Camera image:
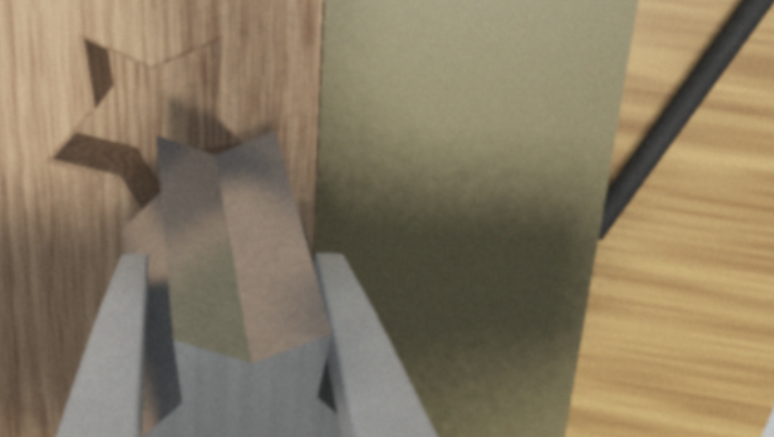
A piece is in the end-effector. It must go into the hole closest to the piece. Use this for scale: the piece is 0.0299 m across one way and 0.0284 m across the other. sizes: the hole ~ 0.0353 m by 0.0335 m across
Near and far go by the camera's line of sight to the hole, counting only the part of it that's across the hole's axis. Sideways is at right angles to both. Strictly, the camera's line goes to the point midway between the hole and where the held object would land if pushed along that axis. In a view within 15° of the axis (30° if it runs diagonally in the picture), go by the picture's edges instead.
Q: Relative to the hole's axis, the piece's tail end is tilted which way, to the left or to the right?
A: Right
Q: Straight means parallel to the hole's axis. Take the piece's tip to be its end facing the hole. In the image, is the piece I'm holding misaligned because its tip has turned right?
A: No
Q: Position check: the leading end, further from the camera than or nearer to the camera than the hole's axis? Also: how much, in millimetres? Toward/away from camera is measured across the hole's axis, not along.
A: 5 mm further
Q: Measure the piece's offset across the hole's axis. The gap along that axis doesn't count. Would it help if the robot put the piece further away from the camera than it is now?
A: No
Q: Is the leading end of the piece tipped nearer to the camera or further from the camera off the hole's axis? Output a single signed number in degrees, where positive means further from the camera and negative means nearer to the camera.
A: -5
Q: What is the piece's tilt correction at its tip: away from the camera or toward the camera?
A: The tip needs 5° away from the camera.
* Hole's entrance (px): [152, 131]
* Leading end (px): [214, 201]
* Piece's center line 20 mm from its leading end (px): [226, 275]
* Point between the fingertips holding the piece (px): [231, 270]
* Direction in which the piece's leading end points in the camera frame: [-0.05, -0.58, 0.82]
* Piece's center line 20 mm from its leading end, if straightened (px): [197, 254]
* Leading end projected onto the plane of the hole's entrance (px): [218, 189]
